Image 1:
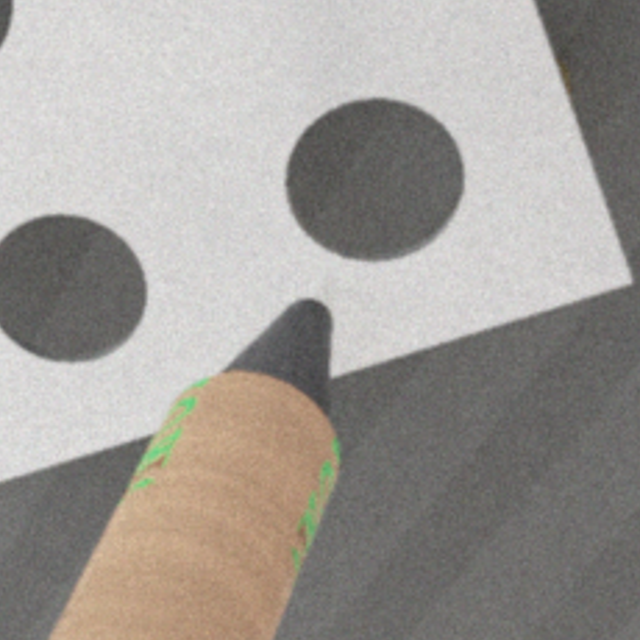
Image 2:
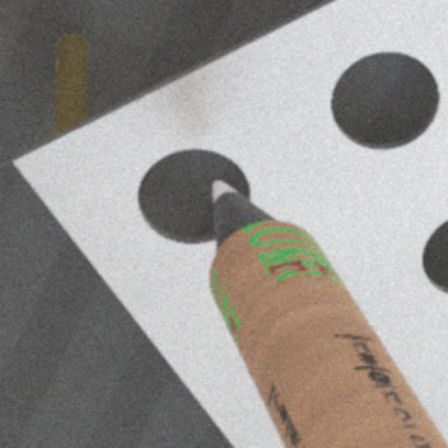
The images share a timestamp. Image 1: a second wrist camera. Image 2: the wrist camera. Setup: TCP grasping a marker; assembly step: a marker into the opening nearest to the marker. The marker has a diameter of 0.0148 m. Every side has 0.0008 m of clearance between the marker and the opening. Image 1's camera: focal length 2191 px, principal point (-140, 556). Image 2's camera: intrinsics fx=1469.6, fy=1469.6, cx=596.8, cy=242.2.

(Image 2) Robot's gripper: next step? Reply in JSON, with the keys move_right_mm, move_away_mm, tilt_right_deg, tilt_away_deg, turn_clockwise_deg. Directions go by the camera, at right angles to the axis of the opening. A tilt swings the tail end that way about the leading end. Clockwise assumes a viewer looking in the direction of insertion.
{"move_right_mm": -3.5, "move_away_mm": 6.3, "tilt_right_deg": -9, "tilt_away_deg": 5, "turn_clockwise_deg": 0}

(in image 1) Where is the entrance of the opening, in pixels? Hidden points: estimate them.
(374, 181)

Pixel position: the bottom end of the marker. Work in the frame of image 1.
(326, 280)

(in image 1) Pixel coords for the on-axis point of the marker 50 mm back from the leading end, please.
(177, 606)

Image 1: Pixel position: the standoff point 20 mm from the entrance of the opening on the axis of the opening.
(363, 274)

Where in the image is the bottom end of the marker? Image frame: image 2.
(218, 185)

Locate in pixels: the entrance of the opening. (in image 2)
(194, 197)

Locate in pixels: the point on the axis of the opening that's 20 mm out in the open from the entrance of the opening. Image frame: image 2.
(203, 269)

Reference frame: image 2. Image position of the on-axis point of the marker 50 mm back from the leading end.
(314, 356)

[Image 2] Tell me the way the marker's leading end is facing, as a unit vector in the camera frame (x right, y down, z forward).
[-0.43, -0.43, 0.80]

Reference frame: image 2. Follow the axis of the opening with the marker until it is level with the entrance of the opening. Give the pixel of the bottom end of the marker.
(214, 157)

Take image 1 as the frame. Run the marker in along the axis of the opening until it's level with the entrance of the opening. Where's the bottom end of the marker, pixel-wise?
(332, 242)
